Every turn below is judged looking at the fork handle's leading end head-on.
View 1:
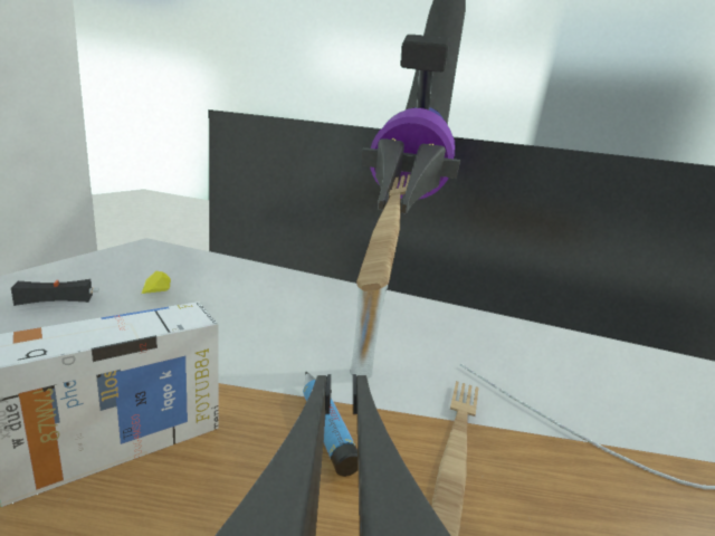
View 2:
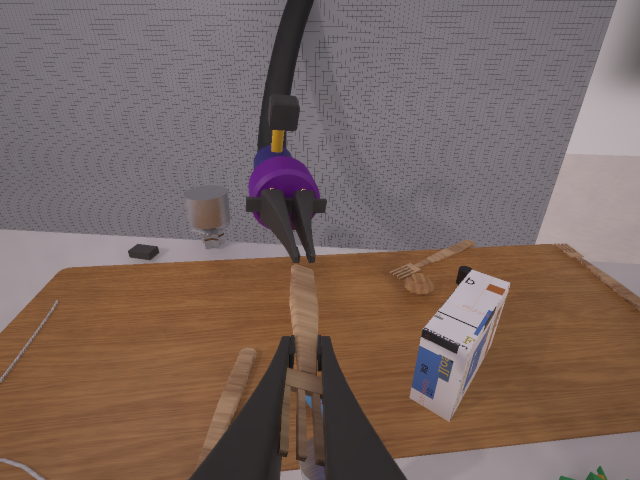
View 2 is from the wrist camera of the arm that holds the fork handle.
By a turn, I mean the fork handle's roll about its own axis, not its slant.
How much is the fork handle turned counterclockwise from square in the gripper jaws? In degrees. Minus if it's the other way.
20
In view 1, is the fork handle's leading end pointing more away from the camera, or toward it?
Toward
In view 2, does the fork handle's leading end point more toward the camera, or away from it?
Away
